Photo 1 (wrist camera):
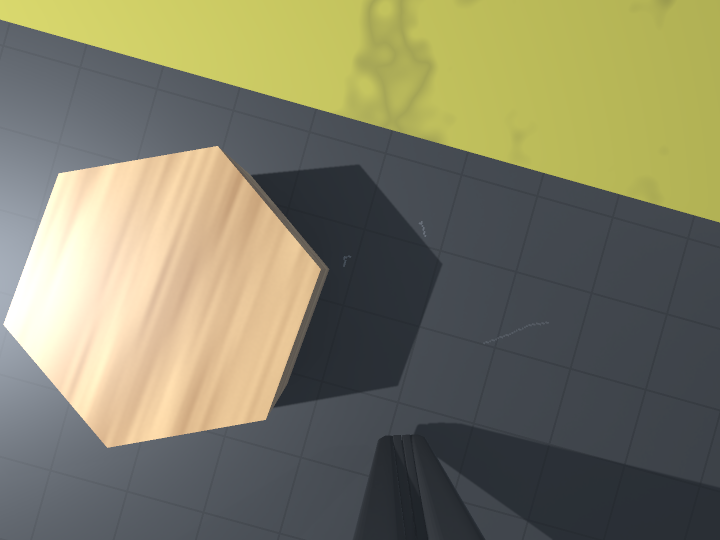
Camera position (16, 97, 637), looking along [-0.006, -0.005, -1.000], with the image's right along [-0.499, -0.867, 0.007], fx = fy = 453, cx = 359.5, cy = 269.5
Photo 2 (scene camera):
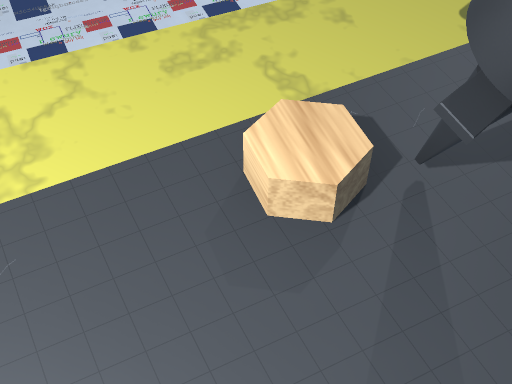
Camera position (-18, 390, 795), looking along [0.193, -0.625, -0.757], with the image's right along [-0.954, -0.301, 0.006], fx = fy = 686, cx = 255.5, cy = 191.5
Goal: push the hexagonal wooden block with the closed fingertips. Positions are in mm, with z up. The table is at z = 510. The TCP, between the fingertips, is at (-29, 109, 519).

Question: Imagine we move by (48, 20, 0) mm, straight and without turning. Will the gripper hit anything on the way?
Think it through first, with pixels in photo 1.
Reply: Path of the gripper's tip: (401, 440) to (242, 320)
Height above the table: 9 mm to 9 mm
After 28 mm, a finger hits the hexagonal wooden block at (266, 413).
Answer: Yes

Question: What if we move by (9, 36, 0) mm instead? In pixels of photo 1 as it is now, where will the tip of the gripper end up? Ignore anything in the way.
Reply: (263, 481)

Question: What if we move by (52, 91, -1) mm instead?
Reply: (0, 440)
